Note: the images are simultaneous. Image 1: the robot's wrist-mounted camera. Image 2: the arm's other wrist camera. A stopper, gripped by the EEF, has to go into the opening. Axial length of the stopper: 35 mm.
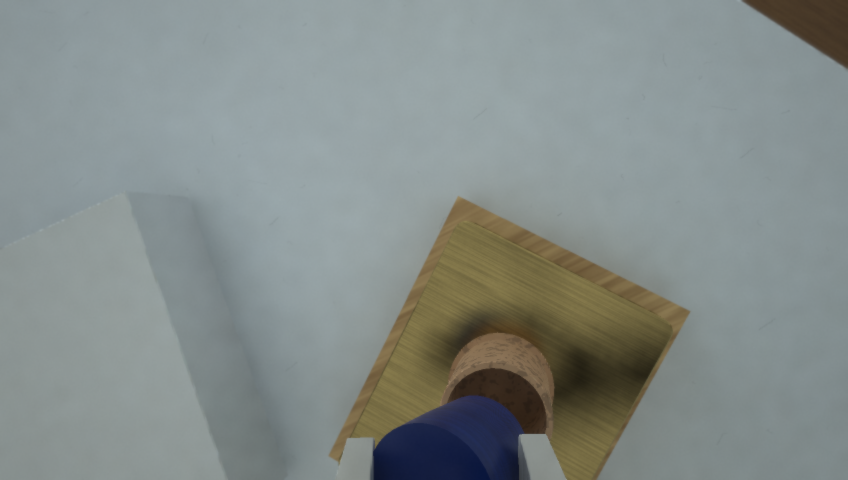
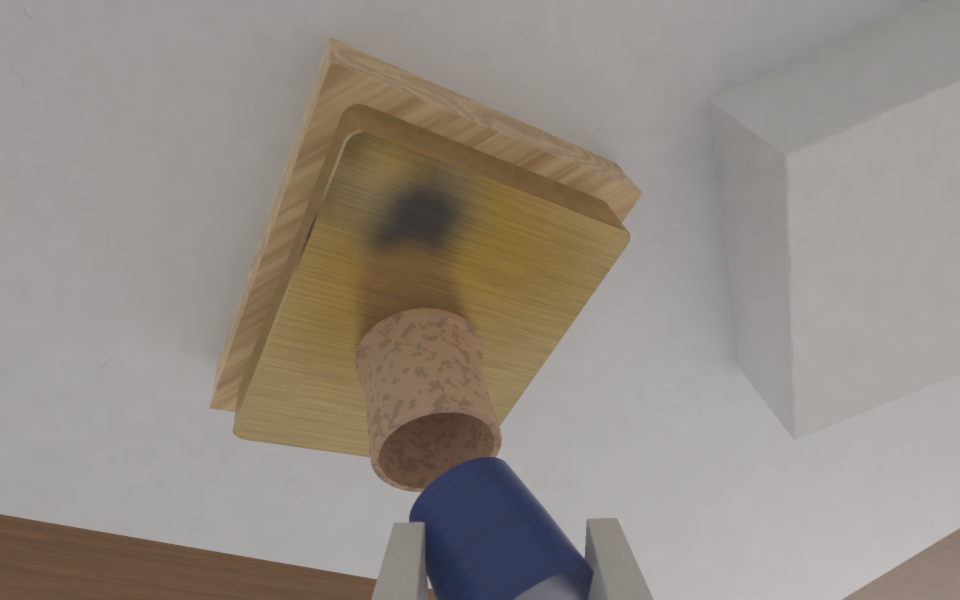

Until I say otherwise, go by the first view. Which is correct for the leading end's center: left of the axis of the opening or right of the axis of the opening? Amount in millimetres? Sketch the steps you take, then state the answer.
Leading end at (479, 445), opening at (495, 418)
Gap along the axis ≈ 17.7 mm
Pushed straight in, it lands at (484, 424)
Its miss has a component of 9.8 px left
Scale that way ≈ 3.06 px/mm
Offset = 9.8 / 3.06 = 3.2 mm
So: left, 3.2 mm
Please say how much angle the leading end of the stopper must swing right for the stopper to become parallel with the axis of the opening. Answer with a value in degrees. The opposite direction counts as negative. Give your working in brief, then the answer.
Leading end at (479, 445)
20 mm back along its center line: (453, 471)
If it were straight, that would be at (473, 474)
The difference has a component of 20.8 px left
At about 3.8 px/mm, that's 20.8 / 3.8 = 5.5 mm
Its back end leans asin(5.5 / 20) = 16° that way, so its leading end points right
So: -16
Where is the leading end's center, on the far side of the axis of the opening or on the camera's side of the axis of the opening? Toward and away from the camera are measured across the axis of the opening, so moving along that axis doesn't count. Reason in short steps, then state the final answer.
The first view: leading end at (479, 445), opening at (495, 418)
The second view: leading end at (461, 498), opening at (437, 452)
Let g be the gap along the axis, d the offset away from the first view's camera, and s the offset to the right in the first view
s ≈ -3.2 mm
In the first view it looks 8.6 mm out along the axis: 0.33 g + 0.94 d + 0.02 s = 8.6
In the second view it looks 12.8 mm out along the axis: 0.79 g - 0.59 d - 0.16 s = 12.8
Solving: g = 17.8 mm, d = 3.0 mm
So: far side
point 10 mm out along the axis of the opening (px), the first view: (493, 428)
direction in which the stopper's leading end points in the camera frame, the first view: [0.45, -0.01, 0.89]
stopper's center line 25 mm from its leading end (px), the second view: (509, 581)
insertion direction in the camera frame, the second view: [-0.21, -0.61, 0.77]
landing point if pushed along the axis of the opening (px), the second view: (450, 444)
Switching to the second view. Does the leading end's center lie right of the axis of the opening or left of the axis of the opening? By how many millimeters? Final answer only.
right, 3.9 mm
